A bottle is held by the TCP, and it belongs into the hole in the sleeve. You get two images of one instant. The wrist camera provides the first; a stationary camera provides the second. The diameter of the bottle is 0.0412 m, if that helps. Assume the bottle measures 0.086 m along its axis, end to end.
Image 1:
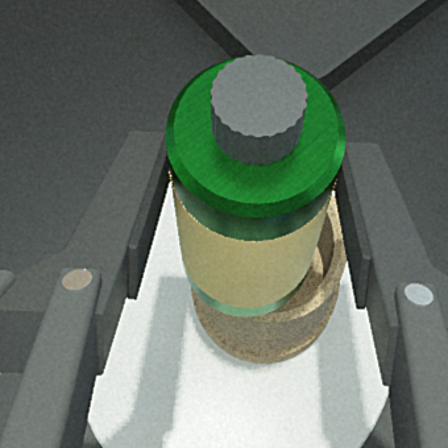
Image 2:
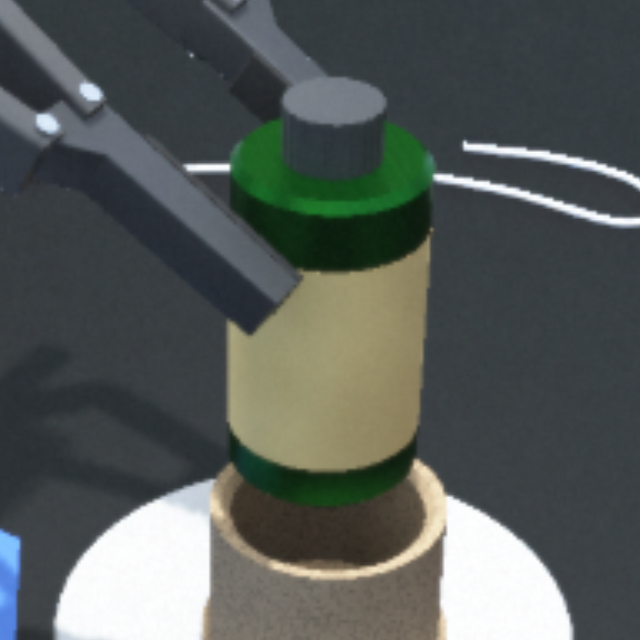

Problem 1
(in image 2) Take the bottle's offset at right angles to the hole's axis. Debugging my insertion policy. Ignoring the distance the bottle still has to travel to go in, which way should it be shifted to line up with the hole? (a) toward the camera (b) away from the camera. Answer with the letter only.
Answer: a
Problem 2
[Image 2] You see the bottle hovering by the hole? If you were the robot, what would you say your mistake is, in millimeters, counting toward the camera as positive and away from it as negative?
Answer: -9.7 mm
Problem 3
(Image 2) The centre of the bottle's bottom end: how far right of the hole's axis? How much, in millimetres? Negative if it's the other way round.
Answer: -1.9
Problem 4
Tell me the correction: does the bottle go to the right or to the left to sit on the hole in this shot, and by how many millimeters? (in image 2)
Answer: To the right, 1.9 millimeters
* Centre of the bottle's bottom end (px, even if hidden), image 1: (247, 246)
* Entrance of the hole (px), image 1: (271, 234)
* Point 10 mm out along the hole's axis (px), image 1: (273, 222)
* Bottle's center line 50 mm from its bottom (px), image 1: (252, 172)
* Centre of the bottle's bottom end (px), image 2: (321, 455)
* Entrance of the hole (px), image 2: (328, 502)
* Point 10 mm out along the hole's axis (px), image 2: (329, 465)
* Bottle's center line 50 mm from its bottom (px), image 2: (328, 259)
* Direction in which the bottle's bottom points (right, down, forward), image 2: [-0.01, 0.81, 0.58]
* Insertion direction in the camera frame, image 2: [-0.01, 0.81, 0.58]
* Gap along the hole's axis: 5.4 mm
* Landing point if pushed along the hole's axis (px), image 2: (321, 475)
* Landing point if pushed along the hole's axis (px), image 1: (246, 252)
